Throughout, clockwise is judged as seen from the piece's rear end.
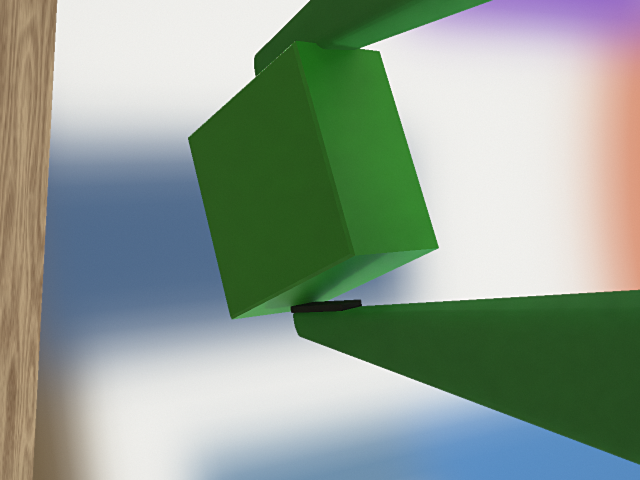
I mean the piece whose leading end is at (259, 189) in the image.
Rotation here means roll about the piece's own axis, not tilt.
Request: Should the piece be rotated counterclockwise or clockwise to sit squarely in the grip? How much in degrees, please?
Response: 14 degrees counterclockwise
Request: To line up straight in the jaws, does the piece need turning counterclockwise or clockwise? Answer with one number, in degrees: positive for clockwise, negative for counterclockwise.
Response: -14
